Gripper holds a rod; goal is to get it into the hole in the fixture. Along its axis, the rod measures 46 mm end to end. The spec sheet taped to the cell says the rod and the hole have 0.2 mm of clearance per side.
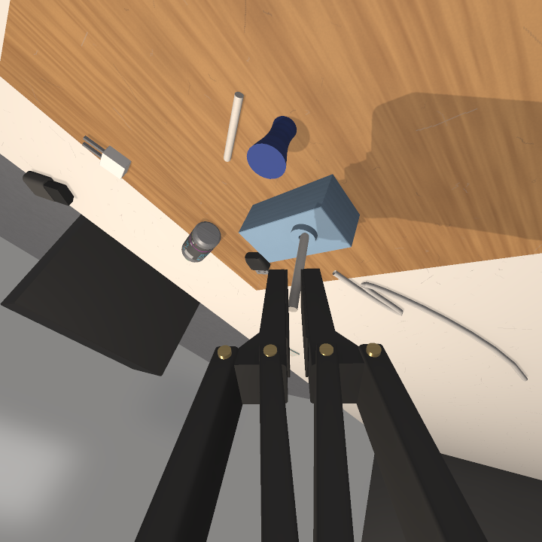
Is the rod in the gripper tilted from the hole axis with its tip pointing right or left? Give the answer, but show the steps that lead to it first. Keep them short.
Tip at x=305, y=233
30 mm back along its center line: x=297, y=279
If it were straight, that would be at x=288, y=279
The difference has a component of 8.5 px right
At about 2.06 px/mm, that's 8.5 / 2.06 = 4.1 mm
Its rear end leans asin(4.1 / 30) = 8° that way, so its tip points left
=> Left
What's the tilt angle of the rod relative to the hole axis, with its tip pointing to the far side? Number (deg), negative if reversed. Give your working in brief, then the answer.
If it were straight, the rod would be seen about 52° from end-on
It's seen about 48° from end-on
Its rear end leans 52 - 48 = 4° to the near side, so its tip points to the far side
=> +4
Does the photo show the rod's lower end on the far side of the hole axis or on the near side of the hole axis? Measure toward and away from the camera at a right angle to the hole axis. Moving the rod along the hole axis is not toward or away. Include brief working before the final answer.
Tip at x=305, y=233, hole at x=302, y=238
Gap along the axis ≈ 11.7 mm
Pushed straight in, it lands at x=311, y=218
Its miss has a component of 21.8 px to the near side
Scale that way ≈ 1.08 px/mm
Offset = 21.8 / 1.08 = 20.2 mm
=> Near side
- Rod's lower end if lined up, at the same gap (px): x=297, y=253
